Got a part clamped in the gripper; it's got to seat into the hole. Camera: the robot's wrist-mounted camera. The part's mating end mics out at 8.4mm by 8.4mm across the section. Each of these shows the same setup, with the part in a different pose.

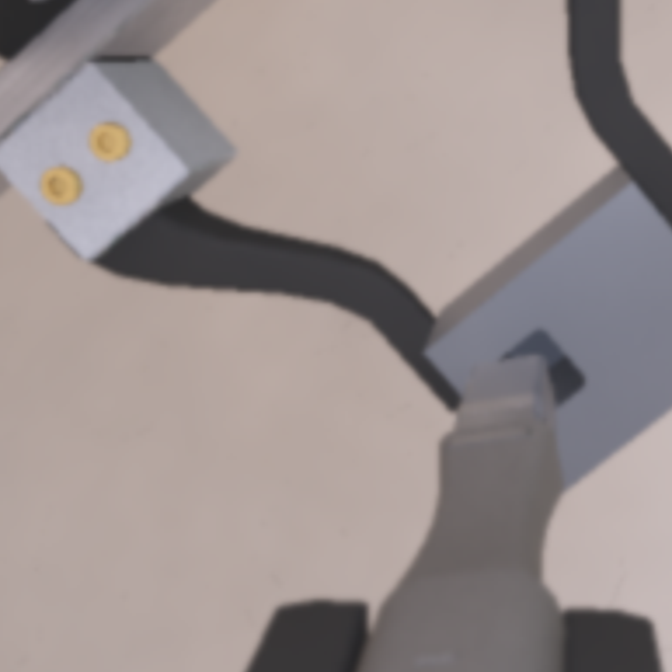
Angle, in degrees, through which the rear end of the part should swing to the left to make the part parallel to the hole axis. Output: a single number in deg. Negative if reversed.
-2
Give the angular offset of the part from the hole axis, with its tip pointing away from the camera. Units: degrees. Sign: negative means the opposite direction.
-3
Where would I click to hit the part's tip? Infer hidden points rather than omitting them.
(514, 393)
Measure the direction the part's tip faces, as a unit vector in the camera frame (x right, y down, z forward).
[0.07, -0.23, 0.97]

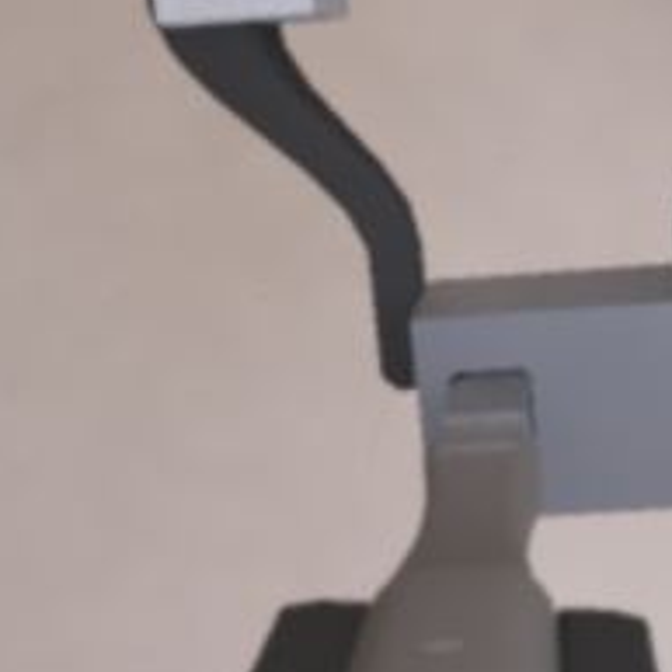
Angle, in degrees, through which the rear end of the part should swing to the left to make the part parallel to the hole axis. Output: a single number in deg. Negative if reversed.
0
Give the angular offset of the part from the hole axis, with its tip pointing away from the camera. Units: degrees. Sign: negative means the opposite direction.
0
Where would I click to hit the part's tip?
(492, 412)
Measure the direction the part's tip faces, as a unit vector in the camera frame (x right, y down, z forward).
[0.02, -0.17, 0.98]

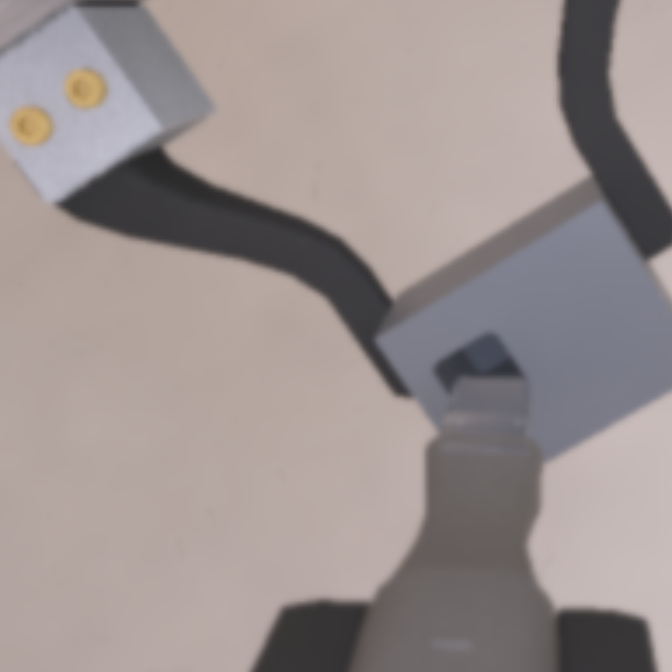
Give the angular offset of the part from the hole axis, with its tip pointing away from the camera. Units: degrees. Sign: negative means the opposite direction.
2
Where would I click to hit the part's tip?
(492, 412)
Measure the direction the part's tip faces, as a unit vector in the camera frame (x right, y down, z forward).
[0.02, -0.17, 0.98]

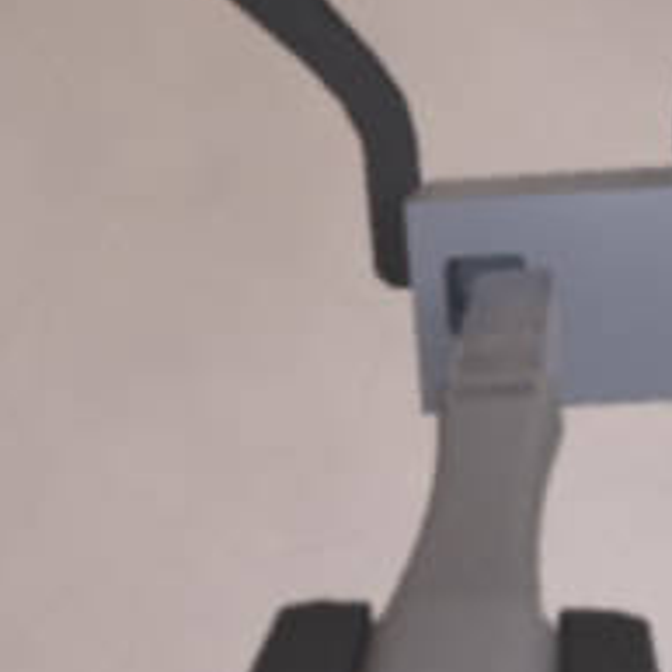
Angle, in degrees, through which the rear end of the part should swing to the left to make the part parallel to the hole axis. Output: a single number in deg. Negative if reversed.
-4
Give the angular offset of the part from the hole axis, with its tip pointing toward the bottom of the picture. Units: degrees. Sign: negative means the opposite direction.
-19
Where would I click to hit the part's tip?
(517, 302)
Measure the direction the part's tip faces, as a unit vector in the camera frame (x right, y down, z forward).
[0.08, -0.49, 0.87]

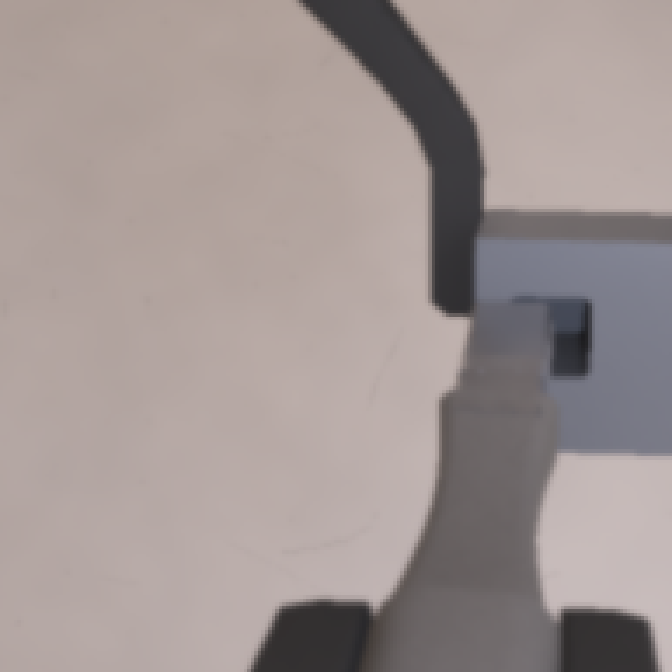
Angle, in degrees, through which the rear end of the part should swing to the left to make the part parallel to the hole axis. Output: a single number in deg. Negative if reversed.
-2
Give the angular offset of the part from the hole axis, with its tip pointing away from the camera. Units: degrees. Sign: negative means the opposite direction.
-13
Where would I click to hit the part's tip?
(512, 335)
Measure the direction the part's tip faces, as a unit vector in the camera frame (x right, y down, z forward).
[0.07, -0.40, 0.91]

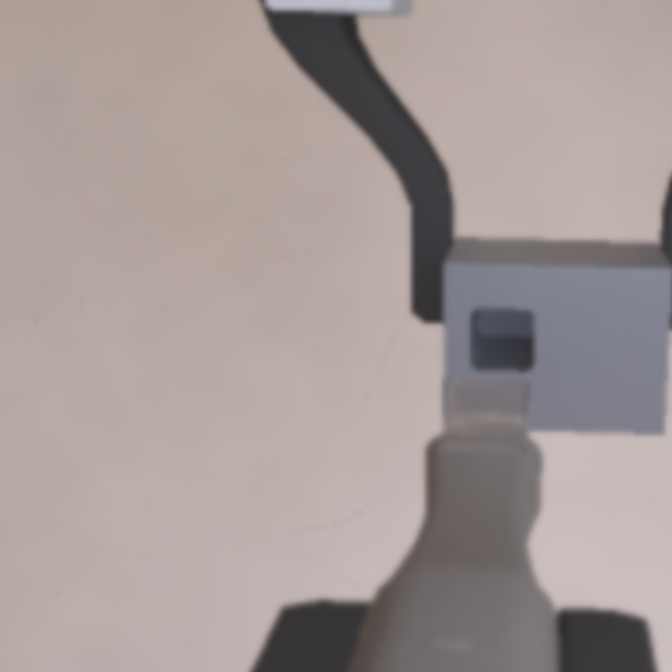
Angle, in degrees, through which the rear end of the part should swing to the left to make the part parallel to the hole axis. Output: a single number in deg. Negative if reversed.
0
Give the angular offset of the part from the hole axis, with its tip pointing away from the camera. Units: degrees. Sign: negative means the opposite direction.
0
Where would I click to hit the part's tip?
(492, 412)
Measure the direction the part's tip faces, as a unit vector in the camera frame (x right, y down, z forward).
[0.02, -0.17, 0.98]

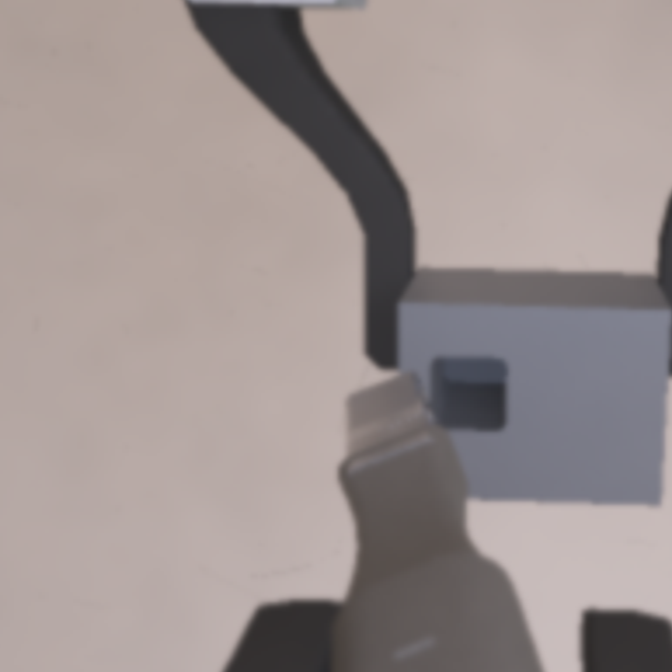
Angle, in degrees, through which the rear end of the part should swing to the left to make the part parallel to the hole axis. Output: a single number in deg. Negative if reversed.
11
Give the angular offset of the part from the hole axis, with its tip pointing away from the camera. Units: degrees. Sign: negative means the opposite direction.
4
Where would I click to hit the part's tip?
(392, 415)
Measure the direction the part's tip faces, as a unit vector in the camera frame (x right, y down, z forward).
[-0.18, -0.17, 0.97]

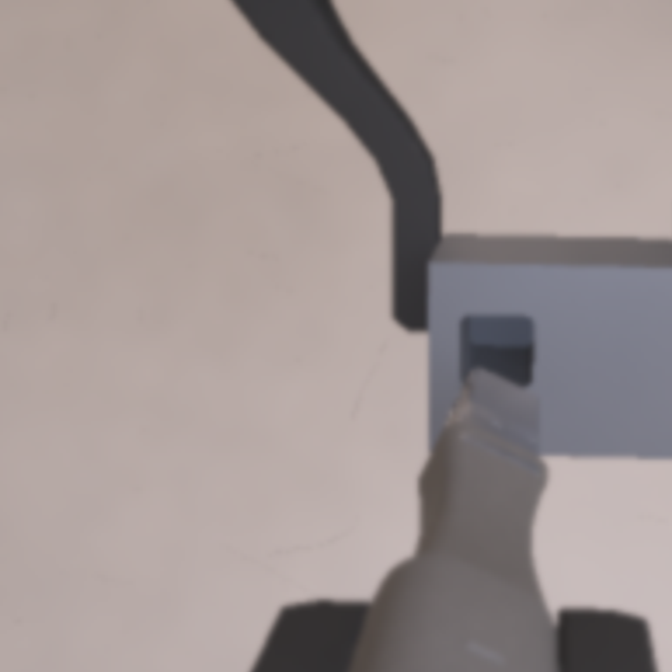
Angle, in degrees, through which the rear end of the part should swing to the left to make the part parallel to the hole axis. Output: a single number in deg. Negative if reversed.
0
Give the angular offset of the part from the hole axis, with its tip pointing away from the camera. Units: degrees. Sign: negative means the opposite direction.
0
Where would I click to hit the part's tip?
(492, 412)
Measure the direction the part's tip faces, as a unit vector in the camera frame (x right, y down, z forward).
[0.02, -0.17, 0.98]
